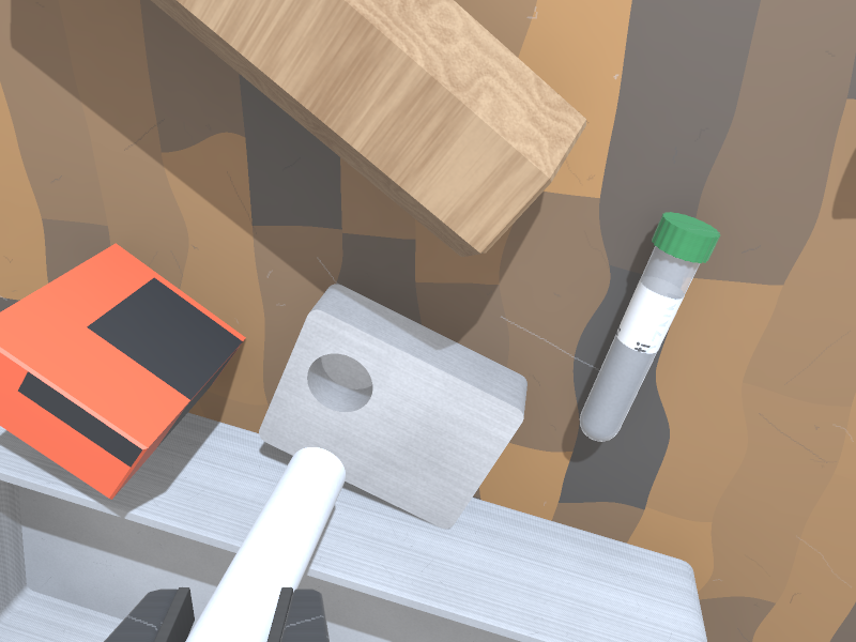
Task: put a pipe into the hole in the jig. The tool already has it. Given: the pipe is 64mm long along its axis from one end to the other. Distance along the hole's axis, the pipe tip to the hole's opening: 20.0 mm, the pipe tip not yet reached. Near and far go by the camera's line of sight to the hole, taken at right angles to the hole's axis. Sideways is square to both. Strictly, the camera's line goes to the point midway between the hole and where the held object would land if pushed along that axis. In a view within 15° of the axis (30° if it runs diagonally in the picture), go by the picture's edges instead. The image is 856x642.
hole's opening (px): (339, 383)
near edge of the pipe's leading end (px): (328, 451)
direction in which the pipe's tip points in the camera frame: [0.17, -0.42, 0.89]
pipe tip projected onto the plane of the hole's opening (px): (342, 422)

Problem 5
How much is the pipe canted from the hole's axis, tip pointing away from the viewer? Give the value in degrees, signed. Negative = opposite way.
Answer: 1

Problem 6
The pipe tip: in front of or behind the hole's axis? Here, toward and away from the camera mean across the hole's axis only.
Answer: behind

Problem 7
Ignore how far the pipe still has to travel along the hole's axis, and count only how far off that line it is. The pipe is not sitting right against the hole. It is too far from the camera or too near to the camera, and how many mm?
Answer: Too far from the camera, by 10.6 mm.
